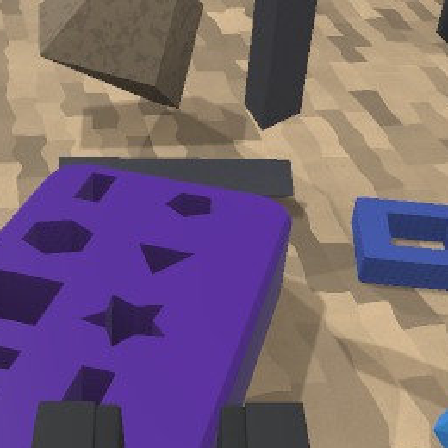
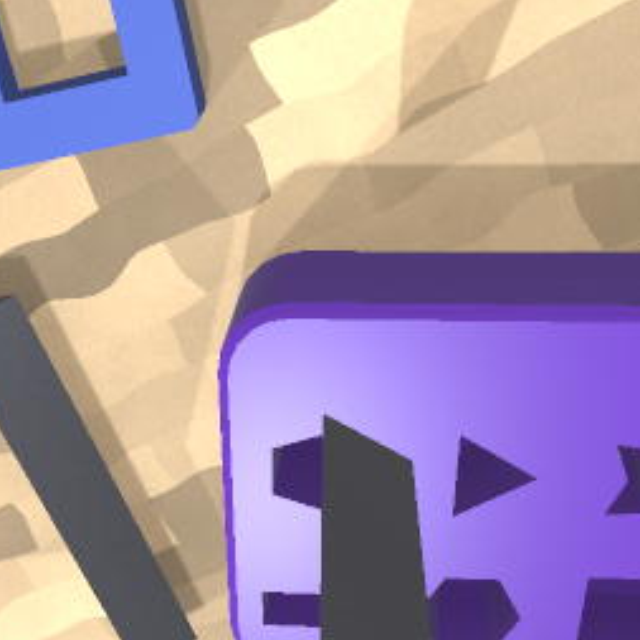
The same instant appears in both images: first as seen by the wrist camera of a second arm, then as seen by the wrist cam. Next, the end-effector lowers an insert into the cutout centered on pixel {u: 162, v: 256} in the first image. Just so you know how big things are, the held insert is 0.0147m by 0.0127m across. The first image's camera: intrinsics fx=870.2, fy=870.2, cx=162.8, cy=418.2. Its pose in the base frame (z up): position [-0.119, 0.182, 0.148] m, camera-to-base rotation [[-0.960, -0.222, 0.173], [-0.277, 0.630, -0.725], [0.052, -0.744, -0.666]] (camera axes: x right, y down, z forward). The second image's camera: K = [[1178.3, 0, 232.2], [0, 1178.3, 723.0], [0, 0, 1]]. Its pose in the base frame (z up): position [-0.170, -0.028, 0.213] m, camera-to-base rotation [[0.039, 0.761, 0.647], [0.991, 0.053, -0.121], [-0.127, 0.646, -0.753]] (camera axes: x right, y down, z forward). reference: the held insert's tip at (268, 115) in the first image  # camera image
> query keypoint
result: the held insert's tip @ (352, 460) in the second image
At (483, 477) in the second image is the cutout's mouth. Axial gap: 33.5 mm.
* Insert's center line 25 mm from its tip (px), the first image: (281, 13)
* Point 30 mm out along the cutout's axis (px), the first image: (168, 149)
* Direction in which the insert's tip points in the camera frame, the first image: [-0.03, 0.70, 0.71]
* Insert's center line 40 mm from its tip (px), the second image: (356, 624)
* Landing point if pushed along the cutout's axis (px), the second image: (362, 363)
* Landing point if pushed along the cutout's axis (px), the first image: (252, 232)

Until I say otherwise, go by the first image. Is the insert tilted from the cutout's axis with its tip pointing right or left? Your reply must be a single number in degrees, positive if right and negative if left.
1

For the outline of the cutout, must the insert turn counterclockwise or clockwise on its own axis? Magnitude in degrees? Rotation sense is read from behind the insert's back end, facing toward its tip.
0°

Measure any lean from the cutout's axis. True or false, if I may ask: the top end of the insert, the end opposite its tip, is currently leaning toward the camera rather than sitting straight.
True

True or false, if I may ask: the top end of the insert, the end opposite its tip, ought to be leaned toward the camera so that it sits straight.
False

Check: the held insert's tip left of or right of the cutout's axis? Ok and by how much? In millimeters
Right, 23.9 mm

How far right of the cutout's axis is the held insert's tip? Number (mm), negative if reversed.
23.9

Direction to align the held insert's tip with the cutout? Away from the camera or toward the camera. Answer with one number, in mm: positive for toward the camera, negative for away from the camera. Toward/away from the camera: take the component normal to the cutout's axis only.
17.2

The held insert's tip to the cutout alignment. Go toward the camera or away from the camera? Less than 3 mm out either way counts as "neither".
Toward

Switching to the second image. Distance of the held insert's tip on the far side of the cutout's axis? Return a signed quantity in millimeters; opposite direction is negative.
-21.4

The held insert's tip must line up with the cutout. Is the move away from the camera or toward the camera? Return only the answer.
Away
